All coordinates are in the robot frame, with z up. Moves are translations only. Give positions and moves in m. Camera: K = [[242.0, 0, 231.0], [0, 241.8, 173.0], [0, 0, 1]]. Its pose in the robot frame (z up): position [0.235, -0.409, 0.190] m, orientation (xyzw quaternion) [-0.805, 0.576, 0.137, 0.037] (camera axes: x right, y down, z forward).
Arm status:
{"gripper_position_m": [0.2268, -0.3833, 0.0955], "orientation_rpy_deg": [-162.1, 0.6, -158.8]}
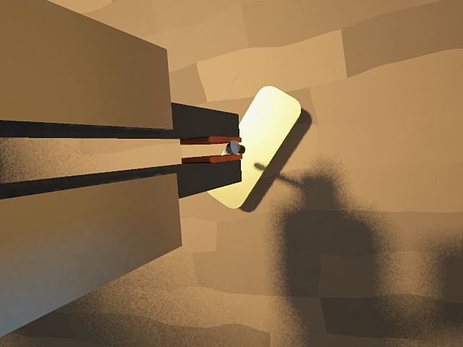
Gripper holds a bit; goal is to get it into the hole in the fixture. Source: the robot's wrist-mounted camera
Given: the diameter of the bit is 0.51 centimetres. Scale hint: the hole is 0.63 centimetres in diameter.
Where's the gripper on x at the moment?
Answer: 0.2268 m
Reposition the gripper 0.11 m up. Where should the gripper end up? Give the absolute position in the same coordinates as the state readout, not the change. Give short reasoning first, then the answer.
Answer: Now at [0.2268, -0.3833, 0.0955]
Move by [0.0000, 0.0000, 0.1100]
x: 0.2268 + 0.0000 = 0.2268
y: -0.3833 + 0.0000 = -0.3833
z: 0.0955 + 0.1100 = 0.2055
Final answer: [0.2268, -0.3833, 0.2055]
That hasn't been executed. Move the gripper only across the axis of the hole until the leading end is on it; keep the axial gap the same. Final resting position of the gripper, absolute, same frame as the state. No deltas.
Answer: [0.2275, -0.3834, 0.0955]
